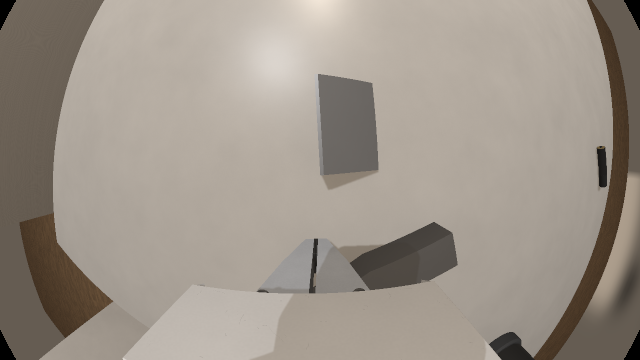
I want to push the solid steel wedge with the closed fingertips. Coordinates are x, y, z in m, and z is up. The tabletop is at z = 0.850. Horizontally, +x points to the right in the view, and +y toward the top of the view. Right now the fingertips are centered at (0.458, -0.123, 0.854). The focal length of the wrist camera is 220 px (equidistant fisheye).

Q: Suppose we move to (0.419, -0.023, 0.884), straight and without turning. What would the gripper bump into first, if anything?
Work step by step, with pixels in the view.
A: Path of the gripper's tip: (316, 247) to (242, 85)
Height above the table: 0.004 m to 0.034 m
Nothing is in the way.
Answer: Nothing
